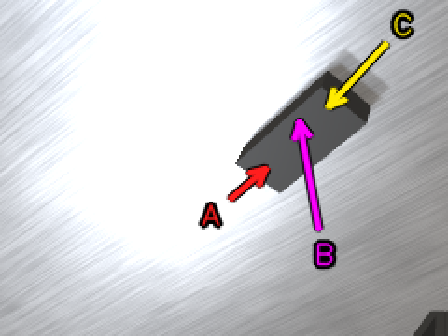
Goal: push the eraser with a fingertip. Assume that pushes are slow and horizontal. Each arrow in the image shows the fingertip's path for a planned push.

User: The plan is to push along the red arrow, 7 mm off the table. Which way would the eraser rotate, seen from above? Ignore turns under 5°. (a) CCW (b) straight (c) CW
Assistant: b
